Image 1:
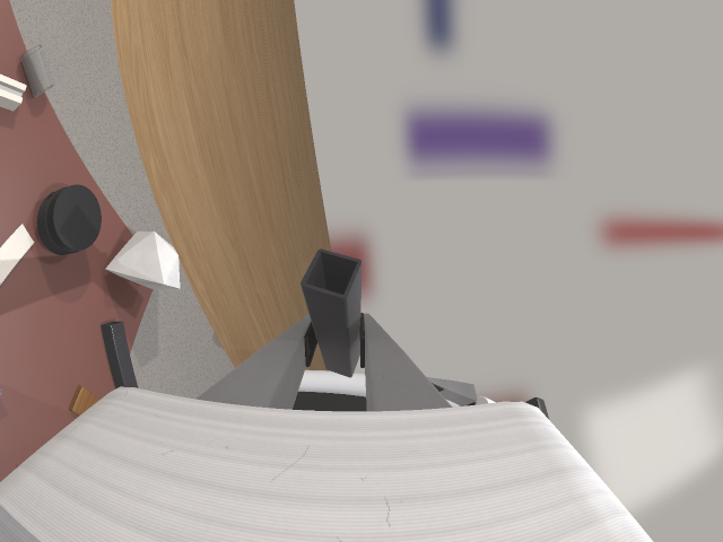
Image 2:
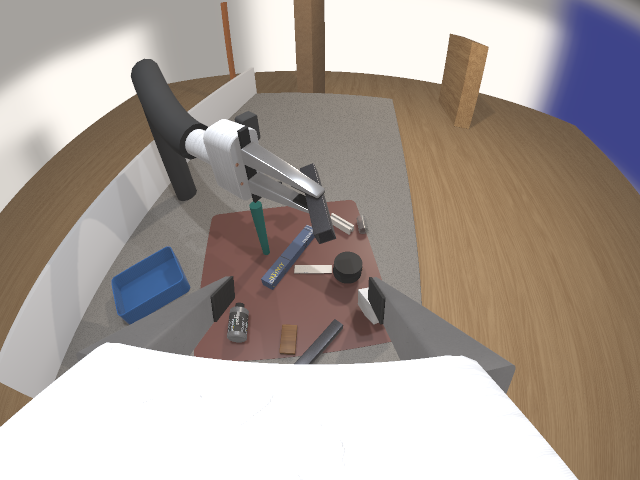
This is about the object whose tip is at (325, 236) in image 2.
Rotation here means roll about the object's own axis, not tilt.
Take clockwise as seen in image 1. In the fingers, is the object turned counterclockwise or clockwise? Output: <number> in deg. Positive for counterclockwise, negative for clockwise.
-19
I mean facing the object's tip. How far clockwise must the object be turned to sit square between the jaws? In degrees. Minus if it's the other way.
19
